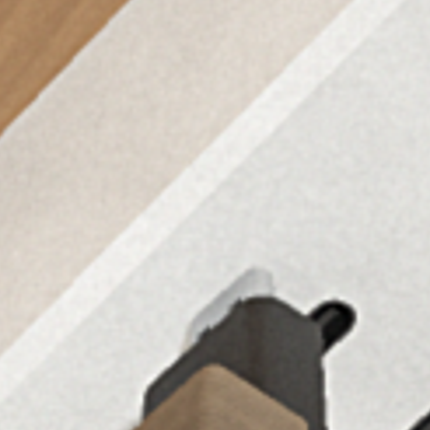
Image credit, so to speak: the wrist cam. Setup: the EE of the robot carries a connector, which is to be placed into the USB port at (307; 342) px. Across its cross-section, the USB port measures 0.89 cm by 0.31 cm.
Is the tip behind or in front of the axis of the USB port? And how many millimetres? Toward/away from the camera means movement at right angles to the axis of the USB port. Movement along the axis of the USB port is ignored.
in front, 5.6 mm
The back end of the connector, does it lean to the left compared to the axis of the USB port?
yes
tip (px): (231, 299)
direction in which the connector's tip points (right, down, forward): [-0.06, -0.48, 0.87]
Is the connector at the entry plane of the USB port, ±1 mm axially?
yes
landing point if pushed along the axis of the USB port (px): (231, 296)
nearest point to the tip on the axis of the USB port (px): (308, 346)
